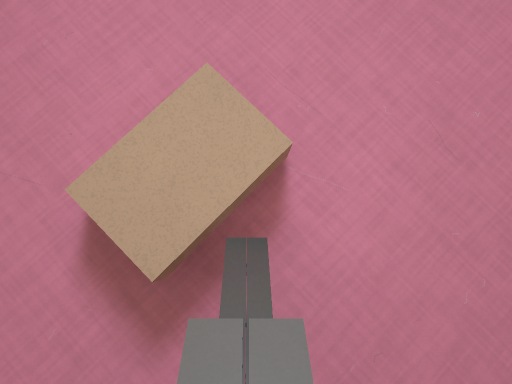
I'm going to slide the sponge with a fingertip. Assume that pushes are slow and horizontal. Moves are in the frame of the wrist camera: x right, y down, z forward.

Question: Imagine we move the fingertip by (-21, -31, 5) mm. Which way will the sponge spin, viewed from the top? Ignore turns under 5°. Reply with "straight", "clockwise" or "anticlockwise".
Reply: straight
